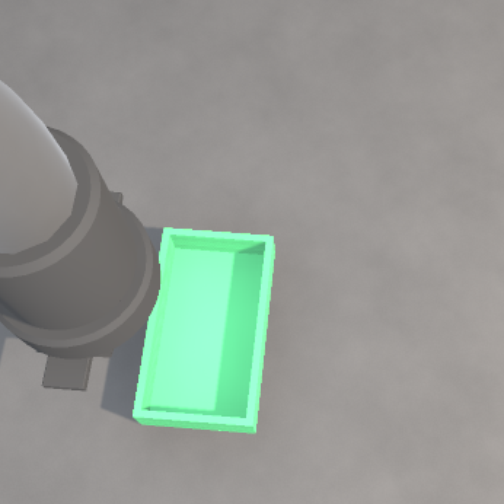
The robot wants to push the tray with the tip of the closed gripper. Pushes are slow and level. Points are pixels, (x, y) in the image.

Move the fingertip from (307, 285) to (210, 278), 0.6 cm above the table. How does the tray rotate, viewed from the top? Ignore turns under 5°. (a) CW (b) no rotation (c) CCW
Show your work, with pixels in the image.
In the image, it goes mostly left.
The center of mass is at (209, 330).
The push's line passes above the center of mass.
Pushing left, above the center of mass, turns it counterclockwise.
Answer: c
